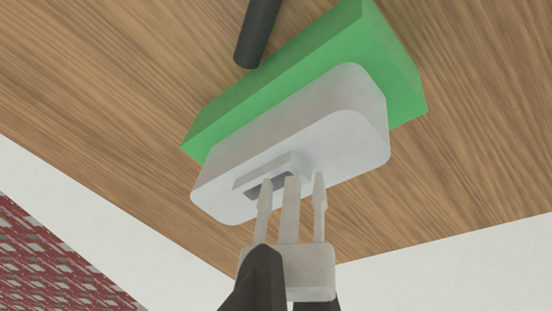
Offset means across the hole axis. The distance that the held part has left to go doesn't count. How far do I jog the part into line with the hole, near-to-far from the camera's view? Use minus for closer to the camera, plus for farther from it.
+11.3 mm
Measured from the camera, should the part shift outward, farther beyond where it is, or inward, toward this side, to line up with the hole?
Outward
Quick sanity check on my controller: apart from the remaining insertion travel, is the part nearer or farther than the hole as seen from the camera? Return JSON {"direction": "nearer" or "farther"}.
{"direction": "nearer"}
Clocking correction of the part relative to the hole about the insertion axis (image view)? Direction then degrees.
CCW 25 deg
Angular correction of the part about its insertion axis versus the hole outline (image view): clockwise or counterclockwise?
counterclockwise
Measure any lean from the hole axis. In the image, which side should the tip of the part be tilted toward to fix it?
Right
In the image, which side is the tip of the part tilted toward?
Left
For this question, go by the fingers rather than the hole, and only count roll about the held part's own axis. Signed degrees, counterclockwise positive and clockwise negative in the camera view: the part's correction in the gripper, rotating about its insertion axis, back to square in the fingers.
32°
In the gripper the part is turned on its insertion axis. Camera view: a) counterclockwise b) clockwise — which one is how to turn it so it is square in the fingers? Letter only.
a
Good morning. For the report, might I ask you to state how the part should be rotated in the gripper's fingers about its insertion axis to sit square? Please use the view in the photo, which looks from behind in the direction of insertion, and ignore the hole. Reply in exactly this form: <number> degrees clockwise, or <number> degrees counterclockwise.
32 degrees counterclockwise
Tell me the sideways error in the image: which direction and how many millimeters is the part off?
Right, 8.3 mm
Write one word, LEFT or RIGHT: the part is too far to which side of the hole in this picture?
RIGHT
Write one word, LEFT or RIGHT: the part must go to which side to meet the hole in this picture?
LEFT
